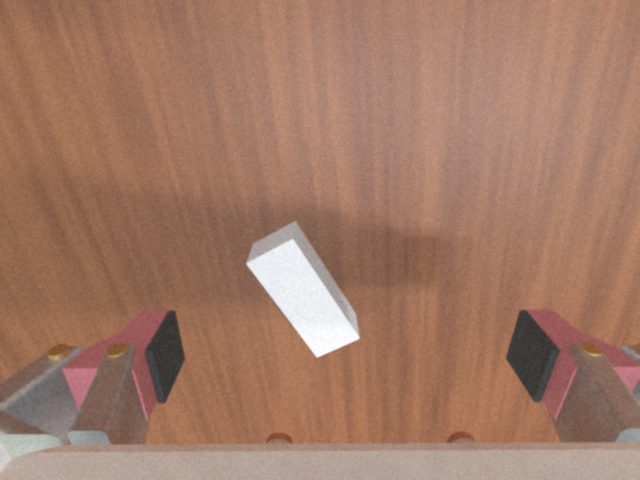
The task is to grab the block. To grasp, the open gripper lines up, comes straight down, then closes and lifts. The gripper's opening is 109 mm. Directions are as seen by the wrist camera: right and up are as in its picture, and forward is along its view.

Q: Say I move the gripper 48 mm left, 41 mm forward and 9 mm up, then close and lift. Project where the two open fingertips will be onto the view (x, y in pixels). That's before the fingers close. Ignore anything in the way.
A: [108, 290] and [355, 290]

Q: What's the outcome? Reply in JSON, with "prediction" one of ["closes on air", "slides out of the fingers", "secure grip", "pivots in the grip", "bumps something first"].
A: {"prediction": "secure grip"}
